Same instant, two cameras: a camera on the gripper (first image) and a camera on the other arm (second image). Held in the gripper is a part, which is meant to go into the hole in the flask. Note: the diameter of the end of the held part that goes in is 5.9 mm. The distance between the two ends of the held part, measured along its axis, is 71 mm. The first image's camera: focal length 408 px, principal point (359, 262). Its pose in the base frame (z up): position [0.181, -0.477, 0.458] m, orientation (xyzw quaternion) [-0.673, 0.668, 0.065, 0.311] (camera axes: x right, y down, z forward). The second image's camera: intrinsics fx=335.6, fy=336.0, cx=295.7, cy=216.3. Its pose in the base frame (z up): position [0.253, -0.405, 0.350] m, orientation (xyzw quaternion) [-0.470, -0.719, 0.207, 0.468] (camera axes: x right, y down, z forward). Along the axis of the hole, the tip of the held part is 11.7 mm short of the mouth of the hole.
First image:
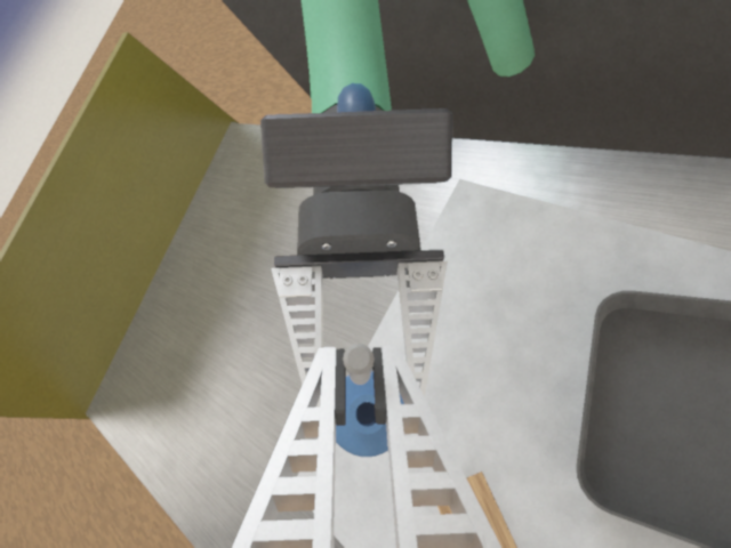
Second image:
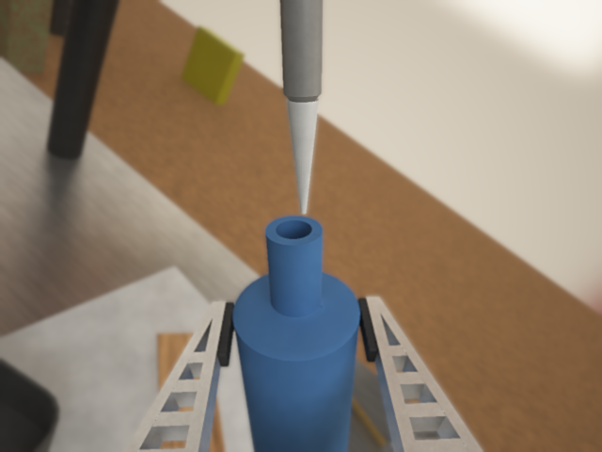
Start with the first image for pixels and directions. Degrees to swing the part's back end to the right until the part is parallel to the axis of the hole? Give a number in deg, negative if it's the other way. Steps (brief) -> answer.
Tip at (360, 378)
50 mm back along its center line: (359, 366)
If it were straight, that would be at (360, 367)
The difference has a component of 0.7 px to the left
At about 3.72 px/mm, that's 0.7 / 3.72 = 0.2 mm
Its back end leans asin(0.2 / 50) = 0° that way
Final answer: 0
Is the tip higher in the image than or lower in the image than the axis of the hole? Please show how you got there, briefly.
Tip at (360, 378), hole at (367, 414)
Gap along the axis ≈ 11.7 mm
Pushed straight in, it lands at (360, 380)
Its miss has a component of 33.6 px toward the top of the picture
Scale that way ≈ 2.59 px/mm
Offset = 33.6 / 2.59 = 13.0 mm
Final answer: Higher
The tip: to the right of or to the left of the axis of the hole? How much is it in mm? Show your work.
Tip at (360, 378), hole at (367, 414)
Gap along the axis ≈ 11.7 mm
Pushed straight in, it lands at (360, 380)
Its miss has a component of 6.6 px to the left
Scale that way ≈ 2.46 px/mm
Offset = 6.6 / 2.46 = 2.7 mm
Final answer: 2.7 mm left
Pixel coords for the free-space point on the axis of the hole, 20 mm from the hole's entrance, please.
(368, 415)
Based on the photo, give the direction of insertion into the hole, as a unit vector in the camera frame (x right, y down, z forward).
[0.00, 0.33, 0.94]
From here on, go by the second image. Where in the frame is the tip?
(303, 213)
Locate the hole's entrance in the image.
(293, 229)
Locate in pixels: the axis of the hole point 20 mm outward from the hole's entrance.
(291, 154)
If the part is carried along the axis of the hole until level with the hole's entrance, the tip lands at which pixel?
(304, 258)
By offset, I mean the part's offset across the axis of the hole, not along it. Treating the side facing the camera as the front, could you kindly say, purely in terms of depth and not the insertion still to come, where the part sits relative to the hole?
In front of it
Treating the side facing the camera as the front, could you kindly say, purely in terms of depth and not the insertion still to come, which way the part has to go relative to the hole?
Toward the back
